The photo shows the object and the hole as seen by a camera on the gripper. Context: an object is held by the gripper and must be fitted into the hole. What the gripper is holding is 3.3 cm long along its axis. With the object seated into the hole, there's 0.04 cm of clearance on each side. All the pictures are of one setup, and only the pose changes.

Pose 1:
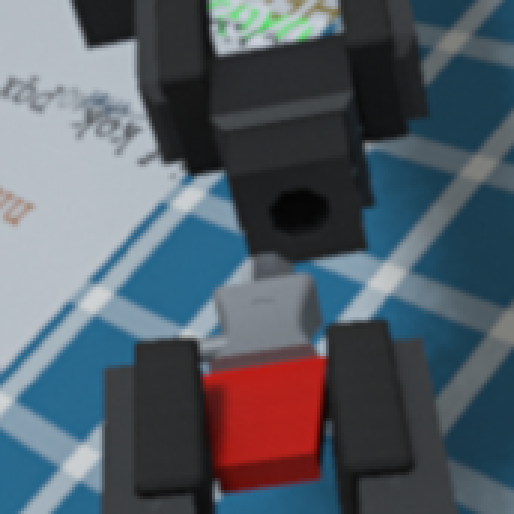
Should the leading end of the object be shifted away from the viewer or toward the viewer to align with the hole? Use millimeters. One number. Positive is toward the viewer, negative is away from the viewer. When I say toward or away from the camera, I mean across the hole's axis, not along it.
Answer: 0.7
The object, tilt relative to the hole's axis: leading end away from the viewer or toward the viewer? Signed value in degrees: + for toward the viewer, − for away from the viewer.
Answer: -9
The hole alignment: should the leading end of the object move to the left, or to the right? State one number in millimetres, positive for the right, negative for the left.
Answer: 3.6
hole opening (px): x=299, y=214
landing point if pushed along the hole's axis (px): x=265, y=222

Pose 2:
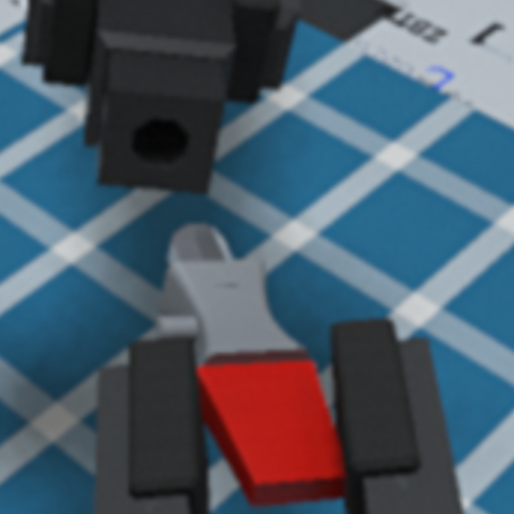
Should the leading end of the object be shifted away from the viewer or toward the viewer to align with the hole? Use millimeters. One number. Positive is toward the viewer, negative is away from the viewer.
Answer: -1.6
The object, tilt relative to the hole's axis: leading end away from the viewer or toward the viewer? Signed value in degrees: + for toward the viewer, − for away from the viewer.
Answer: 2
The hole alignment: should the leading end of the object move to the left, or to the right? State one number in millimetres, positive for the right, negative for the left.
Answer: -2.7
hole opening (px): x=160, y=143
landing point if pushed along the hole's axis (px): x=184, y=129

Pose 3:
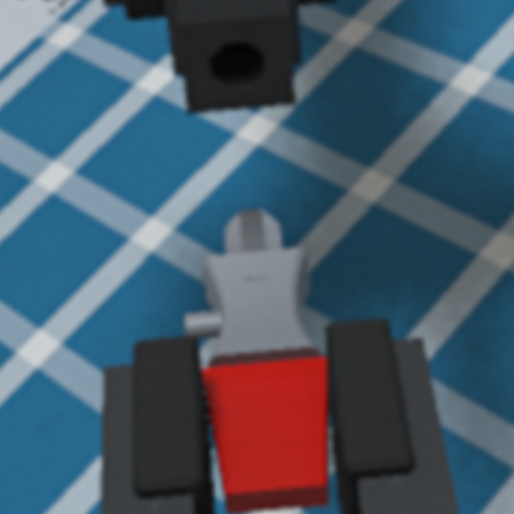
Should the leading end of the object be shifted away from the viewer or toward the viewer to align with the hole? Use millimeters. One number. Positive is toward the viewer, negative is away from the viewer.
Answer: 0.0
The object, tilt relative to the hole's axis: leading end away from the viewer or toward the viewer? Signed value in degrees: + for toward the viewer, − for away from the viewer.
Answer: 0
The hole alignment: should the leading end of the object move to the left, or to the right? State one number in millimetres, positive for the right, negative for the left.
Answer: 0.0
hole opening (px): x=237, y=65
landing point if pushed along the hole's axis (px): x=237, y=65

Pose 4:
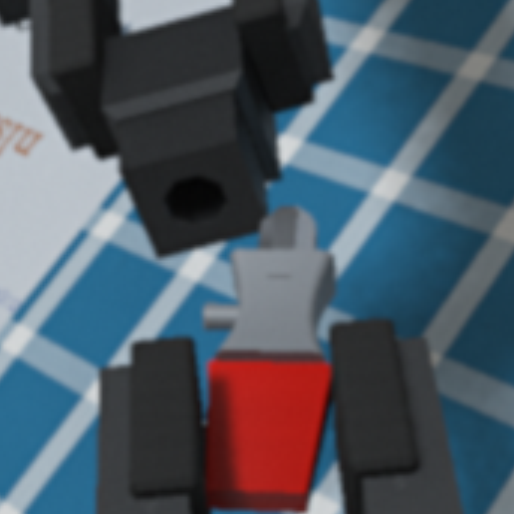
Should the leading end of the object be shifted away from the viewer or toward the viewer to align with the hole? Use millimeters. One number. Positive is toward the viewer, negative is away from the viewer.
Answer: -2.9
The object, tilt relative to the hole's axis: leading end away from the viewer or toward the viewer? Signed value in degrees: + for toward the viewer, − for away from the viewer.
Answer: 3
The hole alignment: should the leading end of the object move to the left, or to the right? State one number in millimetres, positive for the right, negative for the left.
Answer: -9.2
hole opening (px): x=195, y=201
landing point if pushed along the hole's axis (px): x=285, y=172

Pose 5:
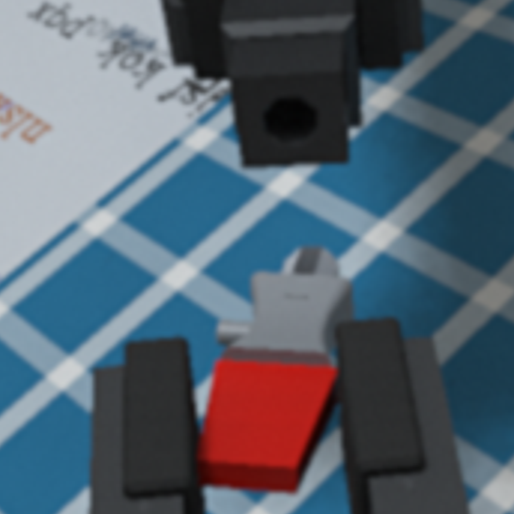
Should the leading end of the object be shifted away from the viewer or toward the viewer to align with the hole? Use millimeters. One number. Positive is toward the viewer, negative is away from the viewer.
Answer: 0.2
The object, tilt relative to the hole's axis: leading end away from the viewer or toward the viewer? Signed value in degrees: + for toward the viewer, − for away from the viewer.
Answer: -7
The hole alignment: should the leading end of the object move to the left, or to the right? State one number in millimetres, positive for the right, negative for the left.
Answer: -3.2
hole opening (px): x=290, y=121
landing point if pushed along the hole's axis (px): x=319, y=123

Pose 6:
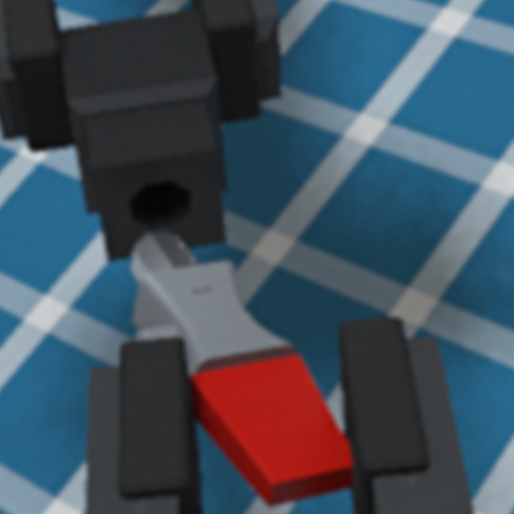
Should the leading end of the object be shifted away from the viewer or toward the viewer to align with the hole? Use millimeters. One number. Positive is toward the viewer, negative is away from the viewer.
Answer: -0.4
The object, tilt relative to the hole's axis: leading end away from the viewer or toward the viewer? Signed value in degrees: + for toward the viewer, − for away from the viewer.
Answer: 0
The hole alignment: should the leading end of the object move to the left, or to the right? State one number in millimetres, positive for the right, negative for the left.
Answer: 1.6
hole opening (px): x=160, y=206
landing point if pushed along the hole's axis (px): x=144, y=206
